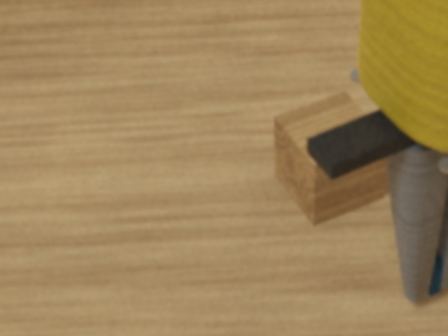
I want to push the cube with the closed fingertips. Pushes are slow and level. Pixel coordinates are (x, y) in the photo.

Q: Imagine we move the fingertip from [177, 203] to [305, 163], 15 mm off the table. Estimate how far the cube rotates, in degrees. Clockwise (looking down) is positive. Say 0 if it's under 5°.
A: 0
